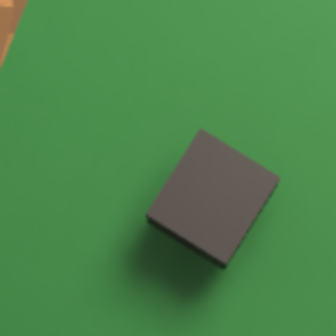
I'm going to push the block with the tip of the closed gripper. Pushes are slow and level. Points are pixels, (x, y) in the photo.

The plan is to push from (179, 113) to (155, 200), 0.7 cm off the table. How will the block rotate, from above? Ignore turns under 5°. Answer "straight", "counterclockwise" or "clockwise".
counterclockwise
